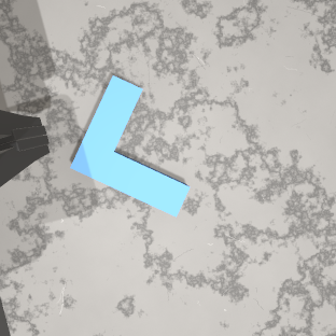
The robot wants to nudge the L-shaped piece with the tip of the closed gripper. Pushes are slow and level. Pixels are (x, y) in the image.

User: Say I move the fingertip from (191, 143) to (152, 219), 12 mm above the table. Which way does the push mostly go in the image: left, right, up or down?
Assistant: down

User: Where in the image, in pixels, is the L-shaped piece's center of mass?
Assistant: (123, 153)

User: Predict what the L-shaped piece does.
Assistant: It slides, and turns clockwise by about 40° (seen from above).
